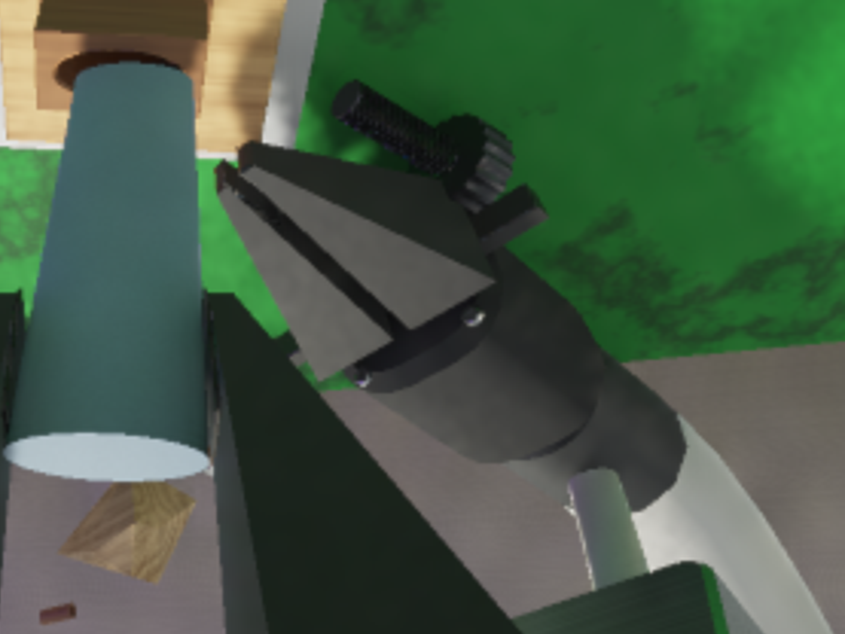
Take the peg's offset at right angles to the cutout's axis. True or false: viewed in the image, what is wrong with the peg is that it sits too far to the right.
True
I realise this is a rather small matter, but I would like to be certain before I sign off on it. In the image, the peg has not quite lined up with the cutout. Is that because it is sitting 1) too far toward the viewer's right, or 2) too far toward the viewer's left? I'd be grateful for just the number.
1
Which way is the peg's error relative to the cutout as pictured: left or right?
Right
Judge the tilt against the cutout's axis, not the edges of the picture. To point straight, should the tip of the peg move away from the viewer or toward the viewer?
toward
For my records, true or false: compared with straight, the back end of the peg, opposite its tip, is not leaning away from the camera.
True
